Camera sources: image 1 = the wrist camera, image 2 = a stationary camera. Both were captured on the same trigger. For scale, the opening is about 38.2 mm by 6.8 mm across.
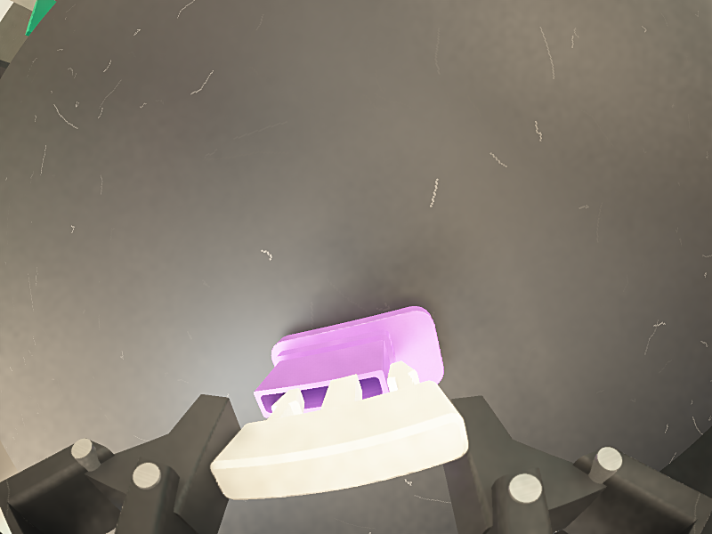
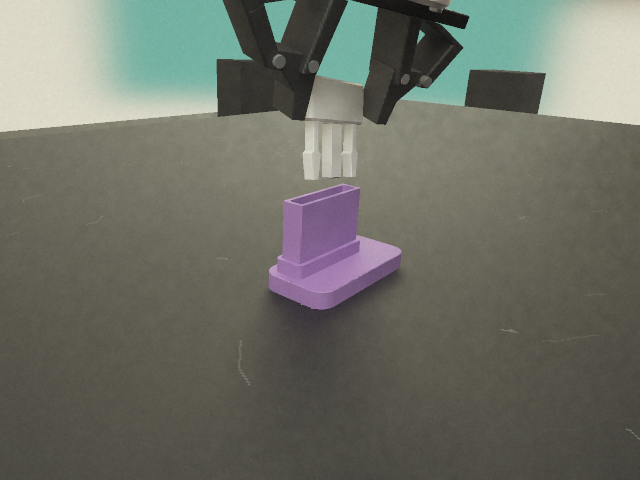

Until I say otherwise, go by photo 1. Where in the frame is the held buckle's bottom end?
(346, 385)
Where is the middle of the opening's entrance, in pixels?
(318, 397)
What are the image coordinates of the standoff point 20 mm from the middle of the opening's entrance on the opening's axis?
(301, 437)
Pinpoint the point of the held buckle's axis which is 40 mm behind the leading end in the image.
(332, 466)
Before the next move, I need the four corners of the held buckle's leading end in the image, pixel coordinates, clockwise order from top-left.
(287, 390), (402, 360), (407, 377), (293, 406)
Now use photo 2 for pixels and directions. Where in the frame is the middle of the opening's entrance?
(324, 193)
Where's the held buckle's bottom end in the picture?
(331, 177)
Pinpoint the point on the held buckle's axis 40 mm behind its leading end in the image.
(332, 84)
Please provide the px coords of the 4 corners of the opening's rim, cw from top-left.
(288, 200), (343, 184), (355, 187), (301, 204)
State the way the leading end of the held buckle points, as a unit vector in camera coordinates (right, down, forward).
[-0.01, 0.98, 0.18]
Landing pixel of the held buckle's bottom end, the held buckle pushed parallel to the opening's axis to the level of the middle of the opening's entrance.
(330, 187)
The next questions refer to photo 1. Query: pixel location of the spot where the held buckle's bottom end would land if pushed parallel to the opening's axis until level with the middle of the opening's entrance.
(348, 378)
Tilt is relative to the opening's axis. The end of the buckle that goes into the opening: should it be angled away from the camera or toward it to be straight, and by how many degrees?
Toward the camera, 11°
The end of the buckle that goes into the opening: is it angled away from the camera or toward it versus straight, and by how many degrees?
Away from the camera, 11°
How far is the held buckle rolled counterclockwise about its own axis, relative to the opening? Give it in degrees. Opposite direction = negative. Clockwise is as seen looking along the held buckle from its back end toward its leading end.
1
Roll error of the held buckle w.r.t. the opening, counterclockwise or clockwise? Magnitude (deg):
counterclockwise, 1°
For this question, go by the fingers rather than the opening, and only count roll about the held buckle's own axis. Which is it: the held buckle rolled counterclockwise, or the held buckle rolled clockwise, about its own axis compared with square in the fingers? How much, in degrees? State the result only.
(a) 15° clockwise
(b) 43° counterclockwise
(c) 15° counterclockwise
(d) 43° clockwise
c
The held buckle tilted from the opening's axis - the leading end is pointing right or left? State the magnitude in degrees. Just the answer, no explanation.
left, 1°
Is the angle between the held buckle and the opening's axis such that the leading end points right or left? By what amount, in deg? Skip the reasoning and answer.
left, 1°
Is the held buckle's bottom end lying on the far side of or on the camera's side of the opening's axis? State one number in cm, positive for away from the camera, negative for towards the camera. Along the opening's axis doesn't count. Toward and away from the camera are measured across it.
-1.0
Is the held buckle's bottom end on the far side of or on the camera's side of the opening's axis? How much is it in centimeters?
camera's side, 1.0 cm
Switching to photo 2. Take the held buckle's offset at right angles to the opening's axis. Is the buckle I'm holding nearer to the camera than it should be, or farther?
It's farther than it should be.
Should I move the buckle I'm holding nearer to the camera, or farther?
I should move it nearer.
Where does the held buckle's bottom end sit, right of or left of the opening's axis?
right
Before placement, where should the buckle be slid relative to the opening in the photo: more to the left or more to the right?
It should be slid more to the left.
